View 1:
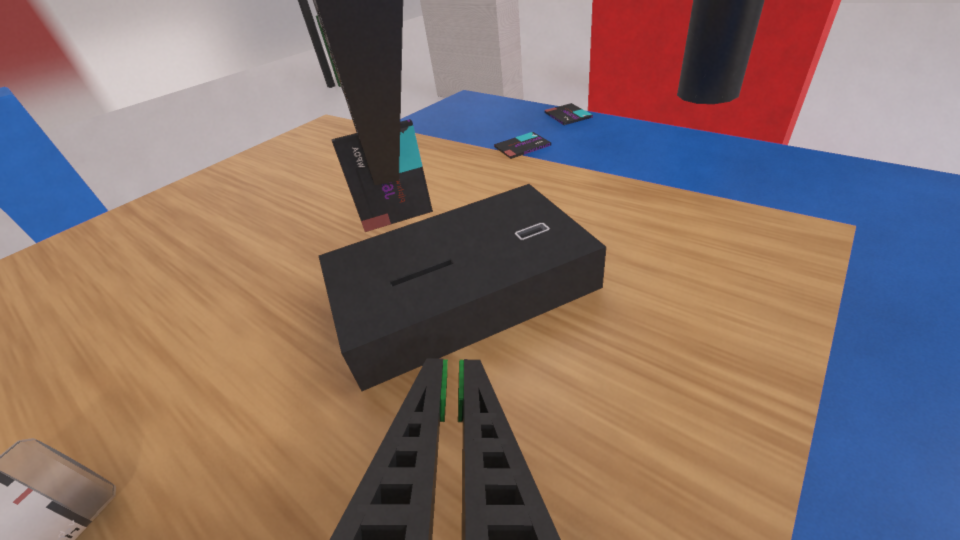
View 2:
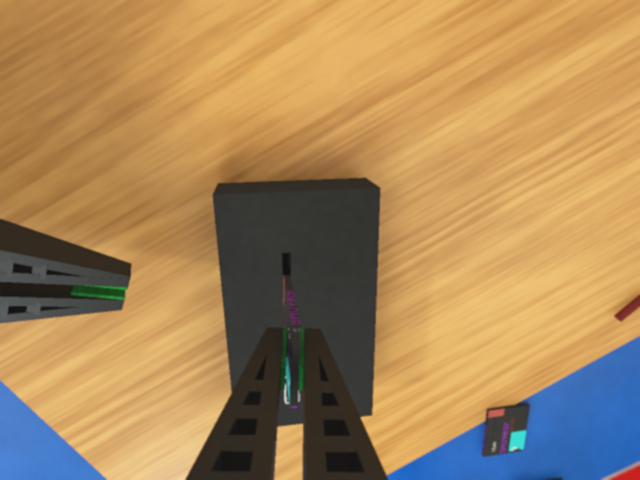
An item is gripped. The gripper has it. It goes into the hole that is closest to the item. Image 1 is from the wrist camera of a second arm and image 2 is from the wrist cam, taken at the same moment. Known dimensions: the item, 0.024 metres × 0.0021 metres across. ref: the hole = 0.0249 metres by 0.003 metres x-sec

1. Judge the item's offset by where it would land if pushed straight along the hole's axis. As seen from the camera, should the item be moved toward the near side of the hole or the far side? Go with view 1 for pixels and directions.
far
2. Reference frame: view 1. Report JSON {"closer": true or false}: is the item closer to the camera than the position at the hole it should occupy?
{"closer": true}
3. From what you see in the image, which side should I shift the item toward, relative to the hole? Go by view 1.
The right
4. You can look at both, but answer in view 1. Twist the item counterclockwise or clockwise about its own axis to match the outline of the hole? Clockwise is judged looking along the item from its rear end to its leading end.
counterclockwise
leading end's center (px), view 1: [399, 220]
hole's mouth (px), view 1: [421, 272]
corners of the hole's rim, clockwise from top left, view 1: [390, 281], [450, 259], [452, 263], [392, 286]
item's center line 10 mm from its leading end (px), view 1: [391, 195]
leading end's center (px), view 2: [286, 309]
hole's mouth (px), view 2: [287, 283]
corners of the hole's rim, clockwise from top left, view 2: [282, 253], [290, 253], [292, 312], [284, 313]
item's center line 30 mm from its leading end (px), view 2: [294, 365]
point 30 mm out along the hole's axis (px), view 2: [294, 323]
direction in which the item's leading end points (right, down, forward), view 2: [-0.15, -0.31, 0.94]
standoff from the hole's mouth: 26.5 mm
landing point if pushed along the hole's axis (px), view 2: [281, 276]
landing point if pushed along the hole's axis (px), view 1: [416, 278]
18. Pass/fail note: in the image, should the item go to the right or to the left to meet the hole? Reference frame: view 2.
To the right
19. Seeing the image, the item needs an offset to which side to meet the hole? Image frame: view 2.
The right
